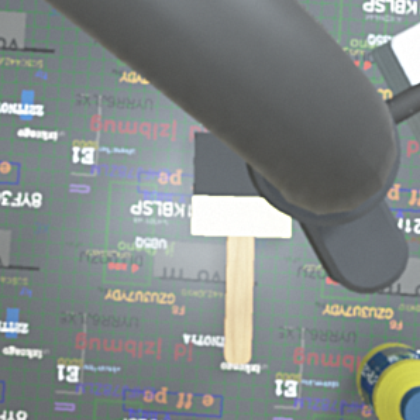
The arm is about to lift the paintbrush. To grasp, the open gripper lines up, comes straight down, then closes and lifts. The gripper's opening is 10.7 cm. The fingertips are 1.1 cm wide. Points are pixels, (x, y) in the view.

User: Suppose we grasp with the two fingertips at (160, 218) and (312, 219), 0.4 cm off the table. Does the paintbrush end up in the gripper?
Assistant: Yes
